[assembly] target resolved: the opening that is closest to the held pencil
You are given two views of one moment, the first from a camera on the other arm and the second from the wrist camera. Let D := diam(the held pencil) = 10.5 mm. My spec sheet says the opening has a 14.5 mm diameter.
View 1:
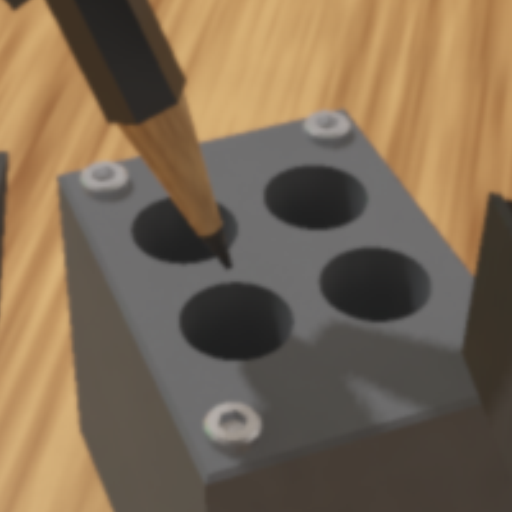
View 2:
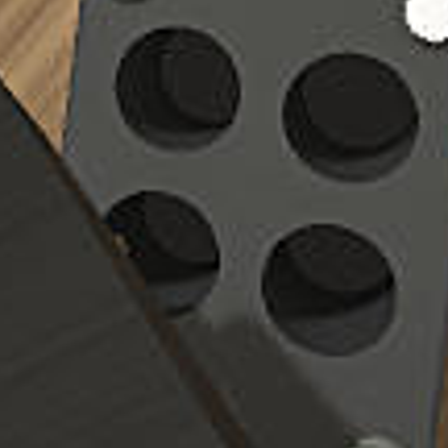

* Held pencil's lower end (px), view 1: [229, 267]
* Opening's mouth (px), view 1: [236, 320]
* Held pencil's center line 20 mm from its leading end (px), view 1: [163, 134]
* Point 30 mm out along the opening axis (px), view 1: [236, 127]
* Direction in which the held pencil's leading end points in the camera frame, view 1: [0.39, 0.81, 0.44]
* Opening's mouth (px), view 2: [155, 254]
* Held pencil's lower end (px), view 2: [138, 260]
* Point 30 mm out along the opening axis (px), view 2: [105, 311]
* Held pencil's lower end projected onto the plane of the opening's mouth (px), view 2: [151, 246]
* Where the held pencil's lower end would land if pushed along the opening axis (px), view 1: [229, 317]

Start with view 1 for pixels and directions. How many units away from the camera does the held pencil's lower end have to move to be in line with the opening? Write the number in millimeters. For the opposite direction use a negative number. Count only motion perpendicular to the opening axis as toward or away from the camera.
-0.5

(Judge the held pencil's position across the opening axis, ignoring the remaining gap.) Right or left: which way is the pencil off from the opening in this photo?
It's off to the left.

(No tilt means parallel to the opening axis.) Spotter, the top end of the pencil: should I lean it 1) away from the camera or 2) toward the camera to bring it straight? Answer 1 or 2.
2

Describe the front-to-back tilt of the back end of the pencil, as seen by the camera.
Leaning away from the camera

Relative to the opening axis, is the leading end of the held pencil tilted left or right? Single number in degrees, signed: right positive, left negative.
22.3

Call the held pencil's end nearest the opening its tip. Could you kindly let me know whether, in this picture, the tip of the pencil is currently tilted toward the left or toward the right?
The tip is tilted toward the right.
